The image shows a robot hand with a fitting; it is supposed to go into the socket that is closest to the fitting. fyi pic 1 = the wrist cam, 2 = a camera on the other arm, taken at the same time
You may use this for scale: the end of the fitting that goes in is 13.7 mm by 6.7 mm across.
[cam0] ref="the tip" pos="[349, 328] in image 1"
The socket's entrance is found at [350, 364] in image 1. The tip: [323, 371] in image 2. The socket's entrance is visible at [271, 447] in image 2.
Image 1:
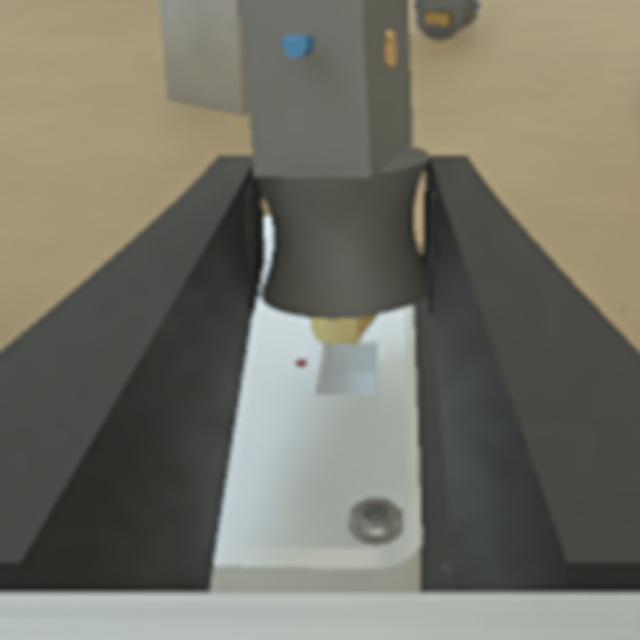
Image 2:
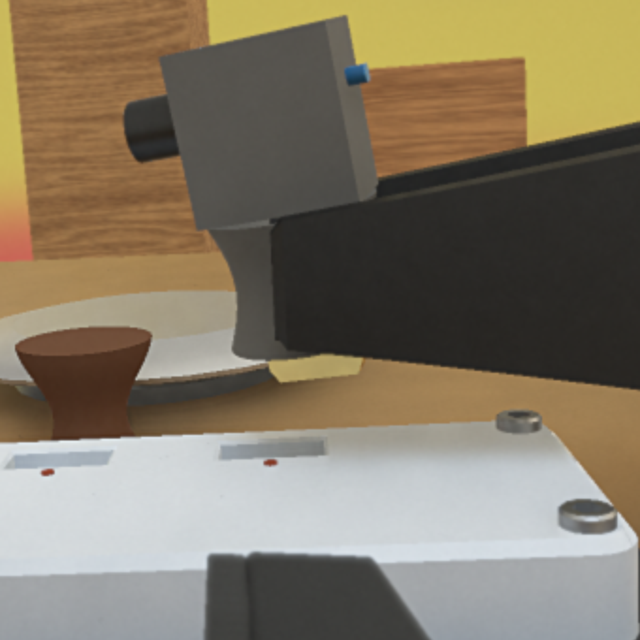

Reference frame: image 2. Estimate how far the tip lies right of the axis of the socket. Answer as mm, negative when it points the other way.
8

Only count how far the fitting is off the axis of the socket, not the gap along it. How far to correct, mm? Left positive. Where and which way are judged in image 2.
8 mm

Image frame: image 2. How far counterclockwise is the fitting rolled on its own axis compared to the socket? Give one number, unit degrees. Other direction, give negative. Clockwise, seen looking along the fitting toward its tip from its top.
-14.1

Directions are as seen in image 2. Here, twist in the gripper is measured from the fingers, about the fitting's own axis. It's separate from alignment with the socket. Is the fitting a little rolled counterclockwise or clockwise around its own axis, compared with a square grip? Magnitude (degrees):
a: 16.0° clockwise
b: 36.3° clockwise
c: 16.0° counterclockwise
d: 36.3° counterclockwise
a

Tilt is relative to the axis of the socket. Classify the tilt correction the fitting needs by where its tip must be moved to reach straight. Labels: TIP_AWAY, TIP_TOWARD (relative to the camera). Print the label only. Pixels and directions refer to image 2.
TIP_TOWARD

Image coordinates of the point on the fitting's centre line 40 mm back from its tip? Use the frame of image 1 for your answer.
[332, 47]

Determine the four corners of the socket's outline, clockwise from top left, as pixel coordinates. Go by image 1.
[326, 339], [378, 340], [376, 392], [319, 392]

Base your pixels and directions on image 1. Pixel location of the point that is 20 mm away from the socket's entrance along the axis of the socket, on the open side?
[349, 248]

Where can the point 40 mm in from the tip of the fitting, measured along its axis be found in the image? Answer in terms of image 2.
[268, 102]

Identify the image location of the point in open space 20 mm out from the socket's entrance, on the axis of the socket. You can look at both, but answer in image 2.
[263, 315]

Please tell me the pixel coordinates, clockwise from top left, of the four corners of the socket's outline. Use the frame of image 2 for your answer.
[220, 441], [323, 437], [325, 454], [217, 459]

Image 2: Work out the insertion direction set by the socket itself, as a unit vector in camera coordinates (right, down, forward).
[0.07, 0.98, 0.16]

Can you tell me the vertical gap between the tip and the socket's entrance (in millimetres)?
11 mm

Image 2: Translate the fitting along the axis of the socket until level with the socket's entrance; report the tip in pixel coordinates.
[326, 444]

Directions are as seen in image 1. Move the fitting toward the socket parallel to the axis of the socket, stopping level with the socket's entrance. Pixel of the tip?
[349, 394]

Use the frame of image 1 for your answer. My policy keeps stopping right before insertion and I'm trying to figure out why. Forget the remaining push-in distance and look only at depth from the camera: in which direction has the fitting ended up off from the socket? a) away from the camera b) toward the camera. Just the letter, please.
b

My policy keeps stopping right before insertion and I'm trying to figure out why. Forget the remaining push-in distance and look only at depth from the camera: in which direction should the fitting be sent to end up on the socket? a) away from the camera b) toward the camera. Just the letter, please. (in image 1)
a
